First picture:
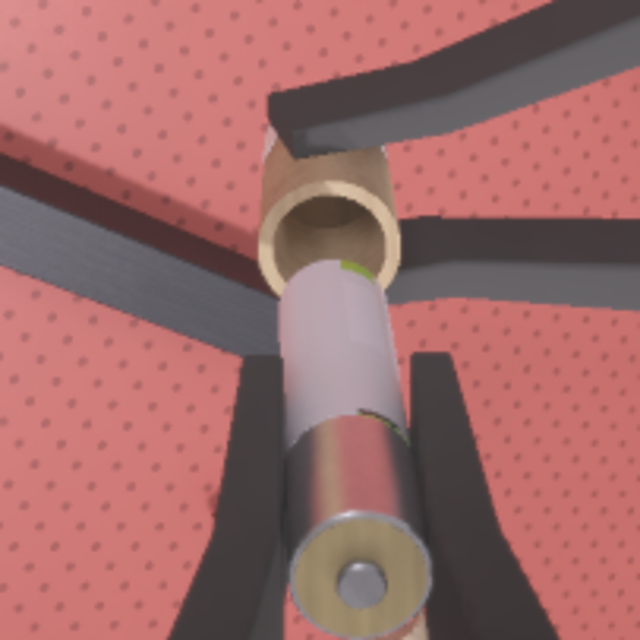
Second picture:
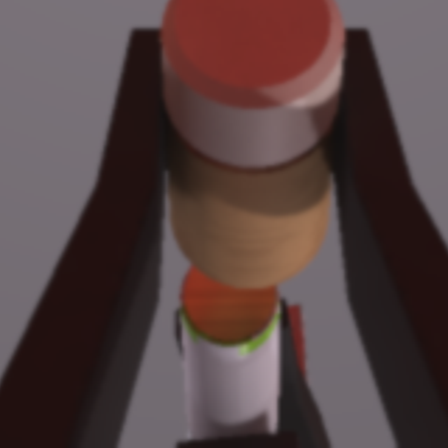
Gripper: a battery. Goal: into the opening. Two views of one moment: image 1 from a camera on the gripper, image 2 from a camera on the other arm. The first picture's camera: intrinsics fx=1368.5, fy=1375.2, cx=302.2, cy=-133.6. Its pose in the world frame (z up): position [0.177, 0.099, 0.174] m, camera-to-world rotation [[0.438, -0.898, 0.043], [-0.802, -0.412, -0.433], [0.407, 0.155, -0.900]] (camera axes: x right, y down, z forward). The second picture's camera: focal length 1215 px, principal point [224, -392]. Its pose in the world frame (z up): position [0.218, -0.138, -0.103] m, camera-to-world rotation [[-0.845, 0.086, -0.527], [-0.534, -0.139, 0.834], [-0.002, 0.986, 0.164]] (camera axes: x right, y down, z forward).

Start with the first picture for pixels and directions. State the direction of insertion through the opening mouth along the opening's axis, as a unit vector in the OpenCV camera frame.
[0.00, -0.20, 0.98]
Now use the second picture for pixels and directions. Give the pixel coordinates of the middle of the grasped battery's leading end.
[229, 293]
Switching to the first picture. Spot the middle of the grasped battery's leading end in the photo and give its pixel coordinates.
[332, 307]
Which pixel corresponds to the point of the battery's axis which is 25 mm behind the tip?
[344, 422]
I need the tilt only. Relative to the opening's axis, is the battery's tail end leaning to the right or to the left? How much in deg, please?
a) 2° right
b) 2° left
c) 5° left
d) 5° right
a
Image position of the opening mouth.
[329, 248]
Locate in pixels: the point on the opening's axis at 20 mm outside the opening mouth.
[332, 318]
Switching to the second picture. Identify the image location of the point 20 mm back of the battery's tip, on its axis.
[231, 366]
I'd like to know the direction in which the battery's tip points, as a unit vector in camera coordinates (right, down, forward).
[-0.01, -0.85, -0.52]
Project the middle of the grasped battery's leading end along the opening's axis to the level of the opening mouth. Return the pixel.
[230, 208]
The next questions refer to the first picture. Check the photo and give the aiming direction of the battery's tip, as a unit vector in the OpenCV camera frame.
[-0.03, -0.21, 0.98]
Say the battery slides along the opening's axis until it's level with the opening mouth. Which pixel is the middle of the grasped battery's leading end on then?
[329, 232]
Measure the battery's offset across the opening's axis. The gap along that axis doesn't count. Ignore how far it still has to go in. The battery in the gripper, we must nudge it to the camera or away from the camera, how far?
Away from the camera, 2.5 mm.
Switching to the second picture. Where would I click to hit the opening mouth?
[248, 207]
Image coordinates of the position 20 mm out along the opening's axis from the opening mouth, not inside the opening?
[247, 286]
